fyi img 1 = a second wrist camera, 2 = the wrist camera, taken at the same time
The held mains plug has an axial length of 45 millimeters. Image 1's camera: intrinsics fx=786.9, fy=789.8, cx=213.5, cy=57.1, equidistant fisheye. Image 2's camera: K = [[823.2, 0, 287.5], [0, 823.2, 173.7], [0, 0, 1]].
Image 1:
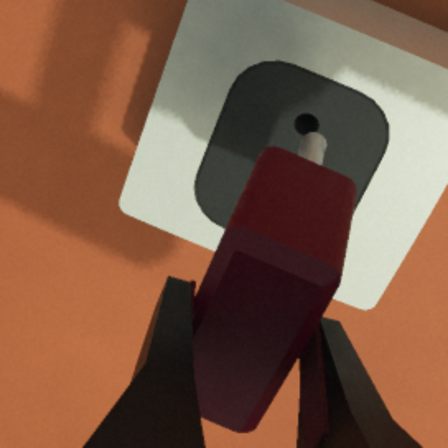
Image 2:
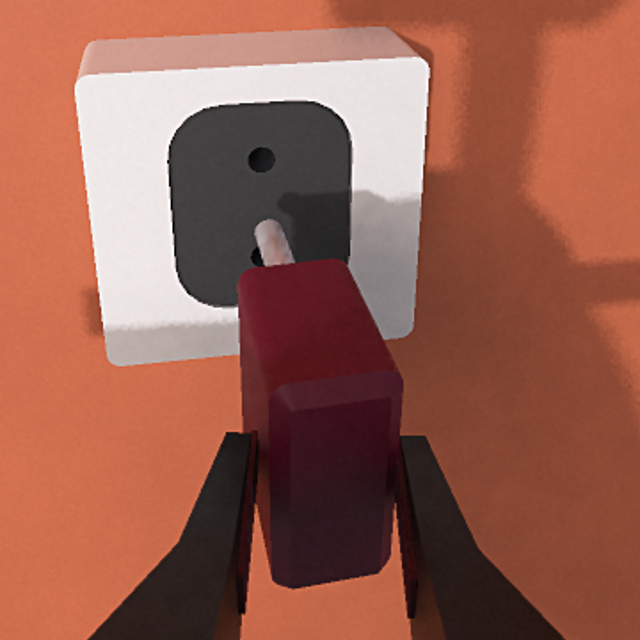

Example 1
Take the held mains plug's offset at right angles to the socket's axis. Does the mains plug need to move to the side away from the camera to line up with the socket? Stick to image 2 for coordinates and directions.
No

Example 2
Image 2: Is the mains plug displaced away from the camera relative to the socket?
Yes

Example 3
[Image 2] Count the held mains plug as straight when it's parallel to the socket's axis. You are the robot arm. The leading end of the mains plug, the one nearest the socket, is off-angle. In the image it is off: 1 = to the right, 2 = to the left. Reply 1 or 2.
2

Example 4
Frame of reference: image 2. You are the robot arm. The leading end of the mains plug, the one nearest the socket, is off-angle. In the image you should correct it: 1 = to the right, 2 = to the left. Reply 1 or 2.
1

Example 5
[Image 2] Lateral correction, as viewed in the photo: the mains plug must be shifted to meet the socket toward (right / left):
Right

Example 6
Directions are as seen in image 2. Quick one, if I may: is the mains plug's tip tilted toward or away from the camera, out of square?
Toward
